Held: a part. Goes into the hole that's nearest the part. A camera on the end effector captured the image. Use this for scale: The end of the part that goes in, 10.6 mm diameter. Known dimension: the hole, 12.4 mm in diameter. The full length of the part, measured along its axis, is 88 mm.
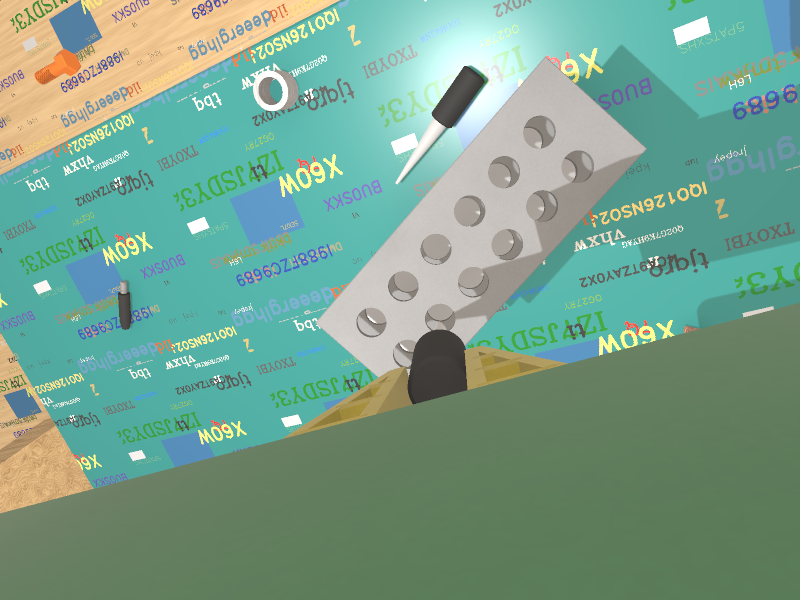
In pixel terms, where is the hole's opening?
[440, 318]
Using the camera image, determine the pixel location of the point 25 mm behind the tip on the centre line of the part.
[439, 337]
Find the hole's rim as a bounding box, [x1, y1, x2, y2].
[425, 303, 455, 333]
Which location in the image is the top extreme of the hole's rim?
[440, 303]
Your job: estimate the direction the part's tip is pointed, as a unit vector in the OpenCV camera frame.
[0.06, -0.14, 0.99]
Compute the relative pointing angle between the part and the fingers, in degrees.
0
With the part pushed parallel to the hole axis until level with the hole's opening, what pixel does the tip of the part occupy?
[439, 320]
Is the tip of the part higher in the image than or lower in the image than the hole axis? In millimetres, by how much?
1 mm lower
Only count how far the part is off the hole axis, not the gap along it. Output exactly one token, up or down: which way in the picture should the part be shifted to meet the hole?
up
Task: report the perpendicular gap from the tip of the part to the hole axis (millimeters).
1
